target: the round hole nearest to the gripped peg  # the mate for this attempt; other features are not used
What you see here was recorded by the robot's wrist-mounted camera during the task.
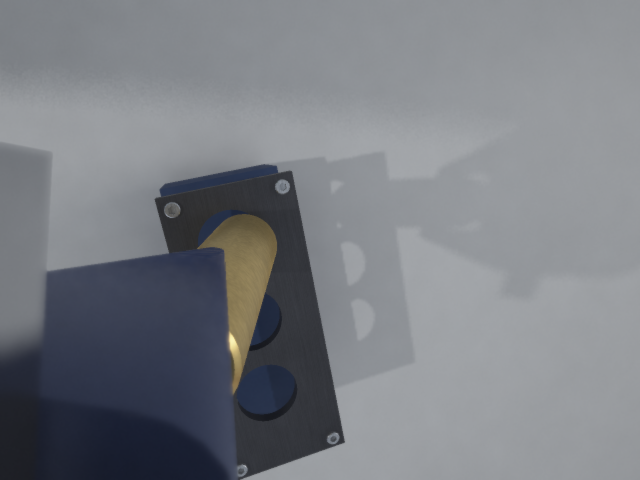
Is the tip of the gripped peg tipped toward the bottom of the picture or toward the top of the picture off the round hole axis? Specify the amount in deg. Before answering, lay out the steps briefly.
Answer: Tip at [245, 244]
30 mm back along its center line: [232, 267]
If it were straight, that would be at [254, 261]
The difference has a component of 5.2 px toward the bottom of the picture
At about 2.81 px/mm, that's 5.2 / 2.81 = 1.9 mm
Its rear end leans asin(1.9 / 30) = 4° that way, so its tip points toward the top of the picture
Answer: up, 4°

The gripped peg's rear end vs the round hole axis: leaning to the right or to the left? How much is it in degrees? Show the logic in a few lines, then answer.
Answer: Tip at [245, 244]
30 mm back along its center line: [232, 267]
If it were straight, that would be at [254, 261]
The difference has a component of 21.8 px to the left
At about 2.92 px/mm, that's 21.8 / 2.92 = 7.5 mm
Its rear end leans asin(7.5 / 30) = 14° that way, so its tip points to the right
Answer: left, 14°

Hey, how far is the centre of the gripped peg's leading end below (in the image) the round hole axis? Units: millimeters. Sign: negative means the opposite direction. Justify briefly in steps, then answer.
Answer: Tip at [245, 244], round hole at [232, 242]
Gap along the axis ≈ 3.2 mm
Pushed straight in, it lands at [244, 243]
Its miss has a component of 1.4 px toward the bottom of the picture
Scale that way ≈ 2.37 px/mm
Offset = 1.4 / 2.37 = 0.6 mm
Answer: 0.6
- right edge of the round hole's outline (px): [265, 241]
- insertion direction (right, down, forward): [-0.26, -0.18, 0.95]
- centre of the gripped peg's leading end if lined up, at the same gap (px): [232, 244]
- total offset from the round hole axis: 5.1 mm
